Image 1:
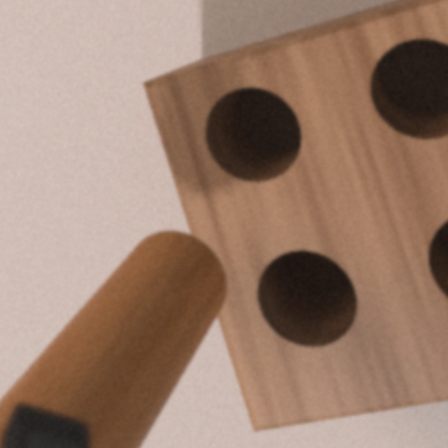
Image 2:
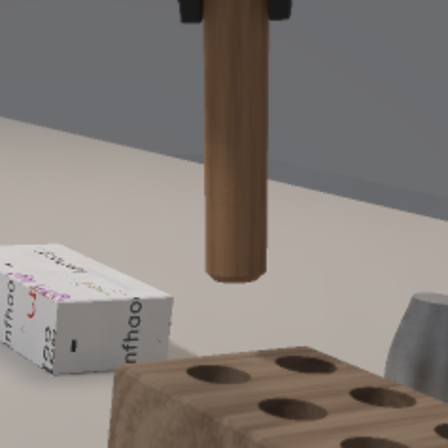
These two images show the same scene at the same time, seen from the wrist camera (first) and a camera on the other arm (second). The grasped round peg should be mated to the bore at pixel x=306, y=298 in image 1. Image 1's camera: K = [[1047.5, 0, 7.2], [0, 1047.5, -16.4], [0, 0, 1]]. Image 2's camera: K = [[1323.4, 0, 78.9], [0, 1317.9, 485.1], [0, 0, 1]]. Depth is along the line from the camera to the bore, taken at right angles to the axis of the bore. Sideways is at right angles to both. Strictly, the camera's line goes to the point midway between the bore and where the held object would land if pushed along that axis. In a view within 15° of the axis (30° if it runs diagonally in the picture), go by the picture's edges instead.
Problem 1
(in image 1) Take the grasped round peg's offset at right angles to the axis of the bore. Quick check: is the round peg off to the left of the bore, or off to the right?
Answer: It's off to the left.
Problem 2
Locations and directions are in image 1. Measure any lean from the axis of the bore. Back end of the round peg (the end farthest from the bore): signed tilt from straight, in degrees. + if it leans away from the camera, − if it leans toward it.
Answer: 7°
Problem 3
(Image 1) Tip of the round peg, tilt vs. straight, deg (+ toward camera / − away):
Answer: 7°
